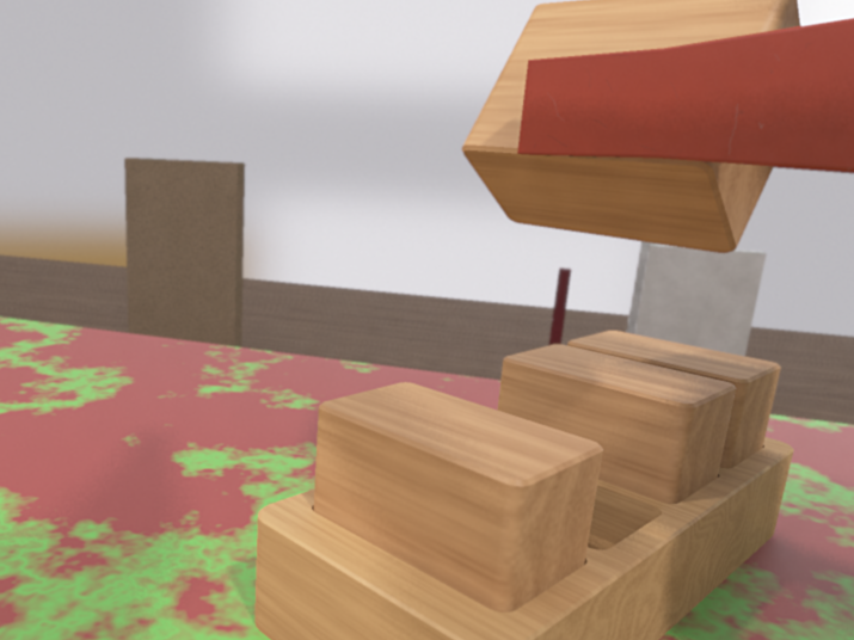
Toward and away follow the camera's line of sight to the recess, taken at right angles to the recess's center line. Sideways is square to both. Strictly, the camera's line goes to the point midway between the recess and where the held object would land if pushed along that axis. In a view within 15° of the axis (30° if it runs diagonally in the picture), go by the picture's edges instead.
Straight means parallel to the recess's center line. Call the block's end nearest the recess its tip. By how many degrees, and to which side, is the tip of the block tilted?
16.3° to the left

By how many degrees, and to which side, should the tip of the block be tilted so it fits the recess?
16.3° to the right

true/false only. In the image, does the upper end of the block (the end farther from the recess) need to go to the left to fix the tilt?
true

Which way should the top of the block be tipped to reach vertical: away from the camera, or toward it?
toward

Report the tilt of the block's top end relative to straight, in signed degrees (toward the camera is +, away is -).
-29.7°

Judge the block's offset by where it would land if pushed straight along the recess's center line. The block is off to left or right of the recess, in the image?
Right

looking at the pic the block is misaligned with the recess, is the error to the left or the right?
to the right

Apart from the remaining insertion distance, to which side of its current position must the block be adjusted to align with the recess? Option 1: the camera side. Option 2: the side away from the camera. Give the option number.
2
